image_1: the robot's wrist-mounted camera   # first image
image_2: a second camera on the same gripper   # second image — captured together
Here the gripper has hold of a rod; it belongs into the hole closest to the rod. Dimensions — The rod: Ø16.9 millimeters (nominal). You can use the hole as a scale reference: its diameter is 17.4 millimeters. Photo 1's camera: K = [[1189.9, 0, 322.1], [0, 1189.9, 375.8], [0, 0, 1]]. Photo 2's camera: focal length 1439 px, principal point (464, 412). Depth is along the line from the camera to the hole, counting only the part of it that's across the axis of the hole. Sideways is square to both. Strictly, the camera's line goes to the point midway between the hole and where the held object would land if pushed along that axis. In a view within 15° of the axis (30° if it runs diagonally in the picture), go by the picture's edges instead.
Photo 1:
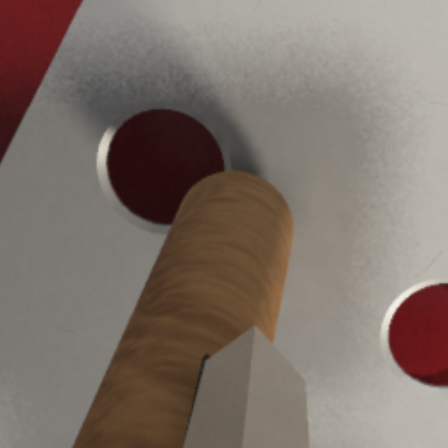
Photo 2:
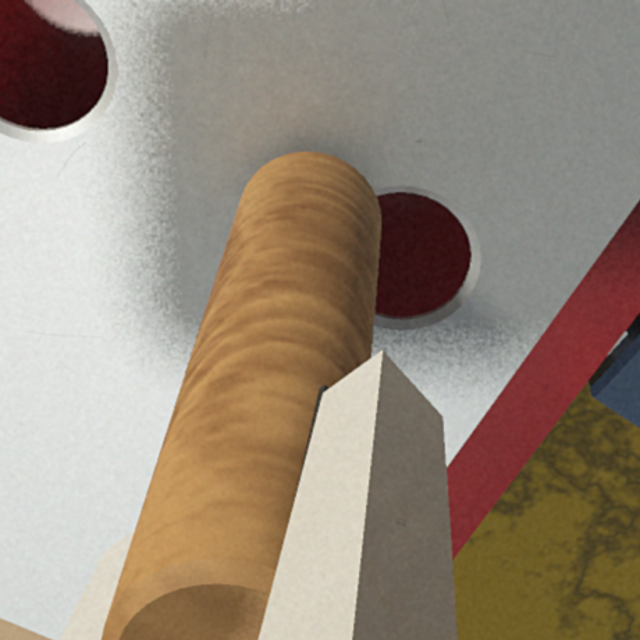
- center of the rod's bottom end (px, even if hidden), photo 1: (236, 224)
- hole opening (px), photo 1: (164, 170)
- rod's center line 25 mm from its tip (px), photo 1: (214, 296)
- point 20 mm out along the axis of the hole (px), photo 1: (137, 212)
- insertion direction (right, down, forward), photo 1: [0.06, -0.43, 0.90]
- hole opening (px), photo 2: (401, 260)
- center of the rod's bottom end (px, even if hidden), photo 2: (310, 216)
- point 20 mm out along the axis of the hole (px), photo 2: (399, 337)
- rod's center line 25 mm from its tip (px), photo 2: (293, 303)
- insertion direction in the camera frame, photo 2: [-0.03, -0.52, 0.85]
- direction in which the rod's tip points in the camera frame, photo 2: [-0.02, -0.48, 0.88]
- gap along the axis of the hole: 2.7 mm
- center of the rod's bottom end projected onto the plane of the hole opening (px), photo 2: (312, 207)
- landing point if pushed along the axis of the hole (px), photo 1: (238, 218)

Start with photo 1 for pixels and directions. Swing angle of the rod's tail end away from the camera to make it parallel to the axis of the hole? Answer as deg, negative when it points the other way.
-2

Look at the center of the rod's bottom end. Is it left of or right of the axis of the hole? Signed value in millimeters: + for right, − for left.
+12.7

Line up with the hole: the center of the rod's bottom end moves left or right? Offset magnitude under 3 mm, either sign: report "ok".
left

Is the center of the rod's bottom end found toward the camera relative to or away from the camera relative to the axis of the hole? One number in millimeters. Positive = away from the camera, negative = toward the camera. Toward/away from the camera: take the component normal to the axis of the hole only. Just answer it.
+1.4

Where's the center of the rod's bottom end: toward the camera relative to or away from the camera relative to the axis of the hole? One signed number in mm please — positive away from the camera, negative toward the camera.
+1.4

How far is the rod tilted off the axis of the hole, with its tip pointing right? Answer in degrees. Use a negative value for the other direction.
-2

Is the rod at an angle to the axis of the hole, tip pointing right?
no
